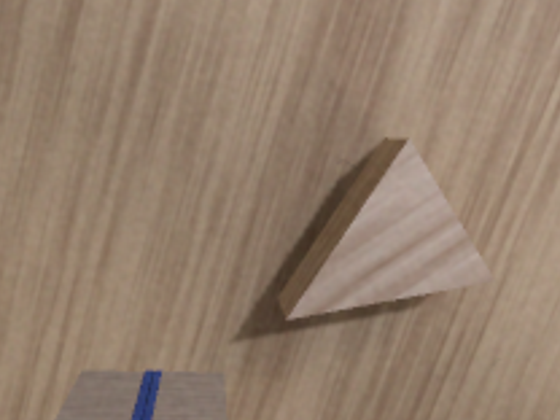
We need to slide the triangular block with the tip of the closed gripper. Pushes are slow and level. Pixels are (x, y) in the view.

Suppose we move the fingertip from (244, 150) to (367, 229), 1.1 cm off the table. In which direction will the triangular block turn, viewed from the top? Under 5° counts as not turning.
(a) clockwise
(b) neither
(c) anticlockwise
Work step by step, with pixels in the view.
In the view, it goes mostly right.
The center of mass is at (384, 241).
The push's line passes through the center of mass.
Pushing right, through the center of mass, slides it with almost no turn.
Answer: b
